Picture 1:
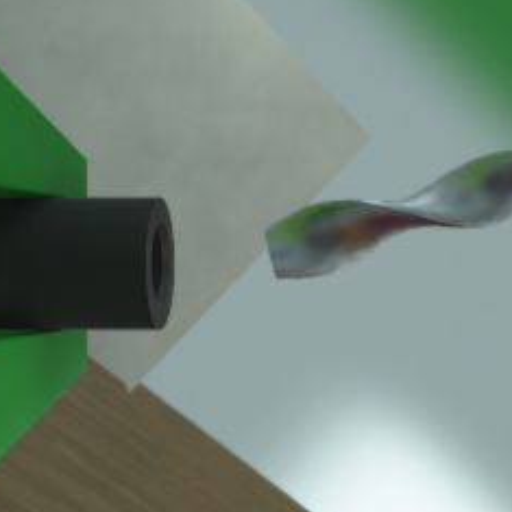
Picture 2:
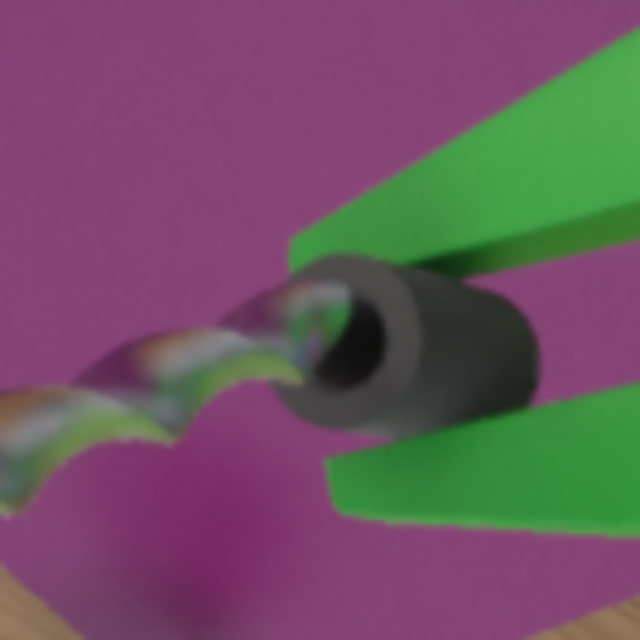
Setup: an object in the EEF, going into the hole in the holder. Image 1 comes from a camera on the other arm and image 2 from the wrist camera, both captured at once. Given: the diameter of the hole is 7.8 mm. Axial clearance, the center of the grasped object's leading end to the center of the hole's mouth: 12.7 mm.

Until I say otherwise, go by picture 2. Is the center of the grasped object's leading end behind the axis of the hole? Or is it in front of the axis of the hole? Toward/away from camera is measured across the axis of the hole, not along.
In front

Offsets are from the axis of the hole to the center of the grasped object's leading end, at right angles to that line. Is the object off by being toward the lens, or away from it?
Toward the lens, 5 mm.

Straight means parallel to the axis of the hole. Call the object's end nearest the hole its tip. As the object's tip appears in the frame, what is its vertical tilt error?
Tip tilted up

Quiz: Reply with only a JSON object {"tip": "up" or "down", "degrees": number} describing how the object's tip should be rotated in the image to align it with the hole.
{"tip": "down", "degrees": 16}
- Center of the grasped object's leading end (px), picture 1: (270, 253)
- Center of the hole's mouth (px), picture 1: (161, 263)
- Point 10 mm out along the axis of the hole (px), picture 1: (251, 263)
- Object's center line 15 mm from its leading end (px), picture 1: (407, 214)
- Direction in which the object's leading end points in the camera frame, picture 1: [-0.96, 0.28, -0.02]
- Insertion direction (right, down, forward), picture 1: [-1.00, 0.00, 0.05]
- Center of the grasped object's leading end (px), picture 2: (321, 323)
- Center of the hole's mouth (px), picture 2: (340, 341)
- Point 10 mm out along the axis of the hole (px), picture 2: (281, 329)
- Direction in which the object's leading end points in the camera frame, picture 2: [0.44, -0.29, 0.85]
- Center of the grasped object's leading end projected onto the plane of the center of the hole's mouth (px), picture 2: (394, 338)
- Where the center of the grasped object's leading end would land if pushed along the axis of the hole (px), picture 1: (151, 253)

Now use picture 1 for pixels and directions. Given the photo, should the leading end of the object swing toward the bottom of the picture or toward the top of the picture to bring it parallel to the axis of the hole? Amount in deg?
Up, 16°
